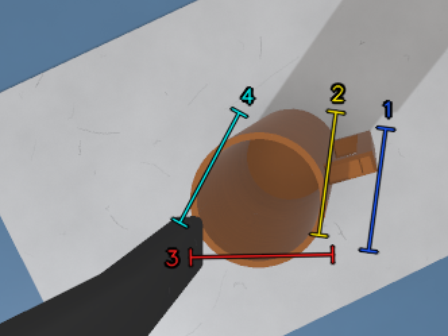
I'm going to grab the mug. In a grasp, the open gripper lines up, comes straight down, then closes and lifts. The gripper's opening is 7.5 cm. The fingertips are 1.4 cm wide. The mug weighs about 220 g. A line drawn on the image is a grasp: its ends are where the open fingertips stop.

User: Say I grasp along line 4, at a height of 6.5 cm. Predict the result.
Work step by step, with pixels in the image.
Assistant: Open fingertips: (179, 222) and (239, 112)
Way in: clear.
The fingers overlap it by 3.8 cm from their tips.
They only catch its edge, so the first finger pushes it aside.
Answer: A finger catches its edge, and pushes it aside.
